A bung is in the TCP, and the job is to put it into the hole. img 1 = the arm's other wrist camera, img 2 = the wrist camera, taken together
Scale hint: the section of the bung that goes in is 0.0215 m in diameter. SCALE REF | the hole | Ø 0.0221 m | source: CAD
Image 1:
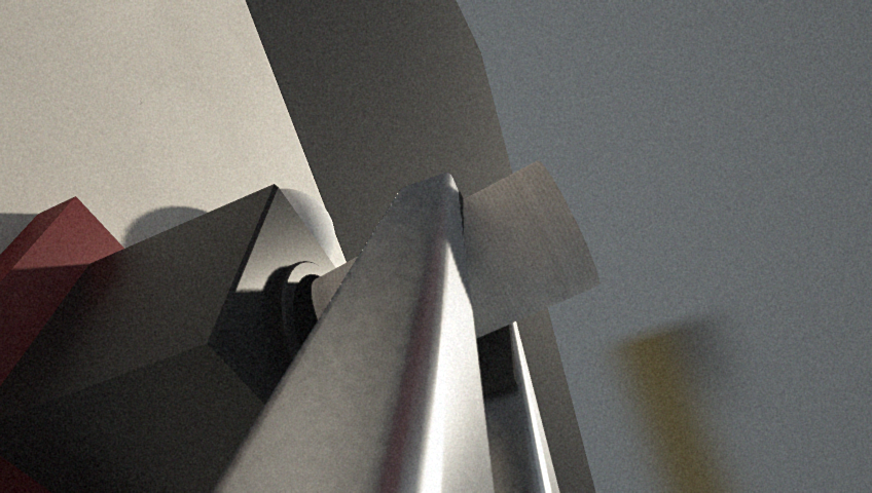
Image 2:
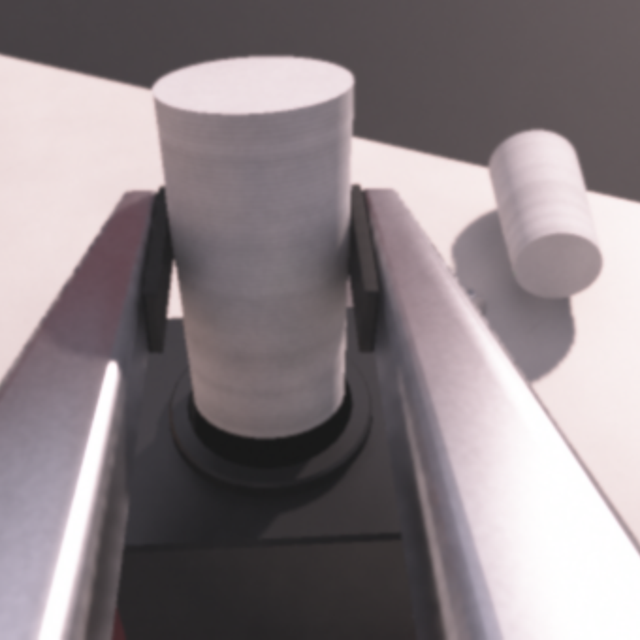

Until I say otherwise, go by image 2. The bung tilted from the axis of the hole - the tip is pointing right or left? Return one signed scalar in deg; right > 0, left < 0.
-1
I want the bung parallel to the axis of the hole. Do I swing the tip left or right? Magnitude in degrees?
Right, 1°
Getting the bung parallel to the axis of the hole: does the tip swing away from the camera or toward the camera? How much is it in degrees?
Away, 11°
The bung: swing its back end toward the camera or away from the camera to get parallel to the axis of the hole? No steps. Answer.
Toward
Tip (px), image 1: [341, 331]
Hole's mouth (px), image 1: [330, 335]
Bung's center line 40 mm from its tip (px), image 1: [556, 228]
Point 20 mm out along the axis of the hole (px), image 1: [436, 297]
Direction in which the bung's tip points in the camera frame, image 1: [-0.90, 0.43, 0.08]
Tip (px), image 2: [268, 389]
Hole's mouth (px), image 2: [269, 400]
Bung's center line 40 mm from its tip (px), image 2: [253, 99]
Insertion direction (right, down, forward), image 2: [0.08, 0.82, 0.57]
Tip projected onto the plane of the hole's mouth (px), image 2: [269, 400]
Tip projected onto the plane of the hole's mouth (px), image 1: [330, 335]
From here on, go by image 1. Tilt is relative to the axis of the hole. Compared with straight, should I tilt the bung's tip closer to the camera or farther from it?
Farther from the camera.
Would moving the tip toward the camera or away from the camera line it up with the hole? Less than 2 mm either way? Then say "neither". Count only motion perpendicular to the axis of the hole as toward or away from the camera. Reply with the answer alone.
neither
